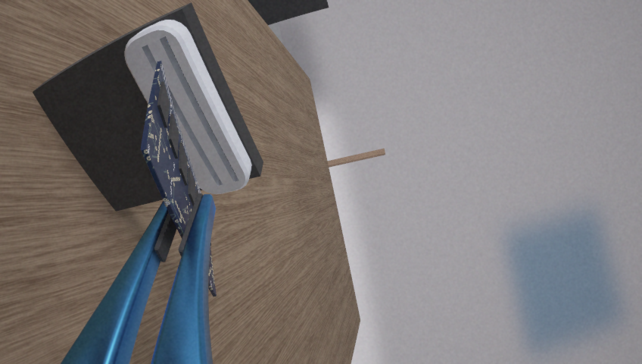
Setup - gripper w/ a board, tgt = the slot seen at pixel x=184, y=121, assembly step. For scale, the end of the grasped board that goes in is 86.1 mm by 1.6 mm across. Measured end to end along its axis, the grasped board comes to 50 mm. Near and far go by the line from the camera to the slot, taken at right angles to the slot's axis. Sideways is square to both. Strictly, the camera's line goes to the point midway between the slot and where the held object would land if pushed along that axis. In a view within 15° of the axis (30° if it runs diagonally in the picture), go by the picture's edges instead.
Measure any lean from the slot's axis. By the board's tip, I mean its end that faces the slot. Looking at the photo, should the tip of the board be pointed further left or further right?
It should be pointed further right.
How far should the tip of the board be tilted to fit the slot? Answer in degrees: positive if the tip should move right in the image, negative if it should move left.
+17°
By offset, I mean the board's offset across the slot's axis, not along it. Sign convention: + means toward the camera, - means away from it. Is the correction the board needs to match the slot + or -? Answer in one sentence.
The correction is -.
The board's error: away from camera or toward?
Toward the camera.
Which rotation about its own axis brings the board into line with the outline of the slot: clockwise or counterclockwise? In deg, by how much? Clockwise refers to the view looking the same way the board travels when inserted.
counterclockwise, 16 degrees
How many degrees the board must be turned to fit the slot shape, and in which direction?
16° counterclockwise
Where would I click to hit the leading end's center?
(184, 148)
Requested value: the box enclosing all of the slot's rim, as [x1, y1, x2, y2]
[142, 45, 222, 185]
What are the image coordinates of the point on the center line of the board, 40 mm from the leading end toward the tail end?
(185, 221)
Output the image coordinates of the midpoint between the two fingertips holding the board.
(191, 199)
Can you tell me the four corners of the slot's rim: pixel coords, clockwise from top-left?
(142, 48), (147, 45), (222, 184), (217, 185)
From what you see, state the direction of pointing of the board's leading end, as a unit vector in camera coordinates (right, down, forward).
[-0.27, -0.71, 0.65]
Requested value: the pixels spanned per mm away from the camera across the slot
1.6
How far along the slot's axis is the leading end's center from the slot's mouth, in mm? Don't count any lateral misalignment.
28.3 mm
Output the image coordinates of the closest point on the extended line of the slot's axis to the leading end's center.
(165, 154)
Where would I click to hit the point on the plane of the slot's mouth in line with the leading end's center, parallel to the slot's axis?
(201, 115)
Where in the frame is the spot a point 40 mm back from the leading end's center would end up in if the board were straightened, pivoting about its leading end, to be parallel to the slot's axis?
(153, 214)
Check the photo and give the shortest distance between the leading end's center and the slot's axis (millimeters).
10.8 mm
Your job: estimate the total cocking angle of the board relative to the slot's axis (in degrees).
17 degrees
